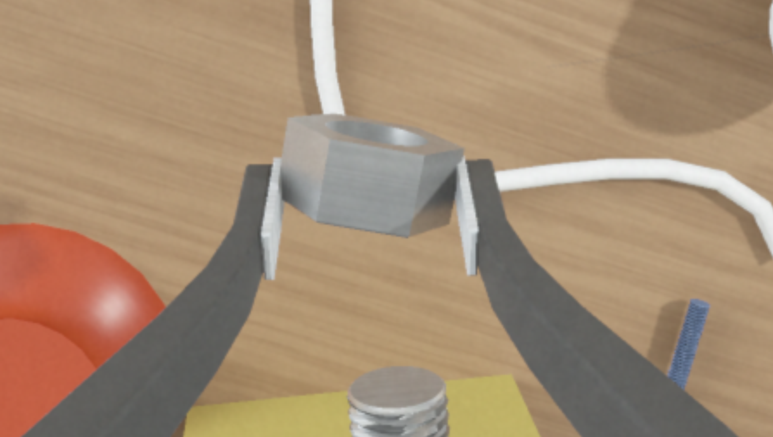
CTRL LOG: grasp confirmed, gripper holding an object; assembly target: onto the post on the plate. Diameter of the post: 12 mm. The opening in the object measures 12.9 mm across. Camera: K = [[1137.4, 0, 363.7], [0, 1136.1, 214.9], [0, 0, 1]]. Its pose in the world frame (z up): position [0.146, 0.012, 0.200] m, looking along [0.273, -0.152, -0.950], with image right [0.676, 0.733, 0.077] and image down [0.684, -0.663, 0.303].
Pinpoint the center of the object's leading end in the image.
(362, 211)
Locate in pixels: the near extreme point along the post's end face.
(398, 409)
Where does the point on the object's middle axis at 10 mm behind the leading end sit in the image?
(376, 134)
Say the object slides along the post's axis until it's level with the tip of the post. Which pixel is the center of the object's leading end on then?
(372, 331)
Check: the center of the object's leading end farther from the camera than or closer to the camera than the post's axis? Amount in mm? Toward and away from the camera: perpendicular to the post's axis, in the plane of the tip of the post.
16.3 mm farther
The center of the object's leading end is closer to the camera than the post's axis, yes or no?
No
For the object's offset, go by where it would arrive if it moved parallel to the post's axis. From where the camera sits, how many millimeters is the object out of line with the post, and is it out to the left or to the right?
2.5 mm, to the left
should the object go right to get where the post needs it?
yes
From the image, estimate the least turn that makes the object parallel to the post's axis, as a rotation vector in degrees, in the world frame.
[2, 2, 14]
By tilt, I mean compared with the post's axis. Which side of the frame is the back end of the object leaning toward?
Right
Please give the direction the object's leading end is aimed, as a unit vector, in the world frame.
[0.60, -0.80, 0.05]
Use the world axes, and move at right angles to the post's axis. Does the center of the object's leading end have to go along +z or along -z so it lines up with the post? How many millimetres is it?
16.4 mm +z
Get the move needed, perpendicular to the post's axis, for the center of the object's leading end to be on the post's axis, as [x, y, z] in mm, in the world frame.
[0.9, 1.2, 16.4]
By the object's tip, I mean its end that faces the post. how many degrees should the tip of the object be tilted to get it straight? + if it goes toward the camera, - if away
-4°
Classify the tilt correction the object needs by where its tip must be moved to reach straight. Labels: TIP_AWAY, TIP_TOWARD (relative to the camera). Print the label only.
TIP_AWAY
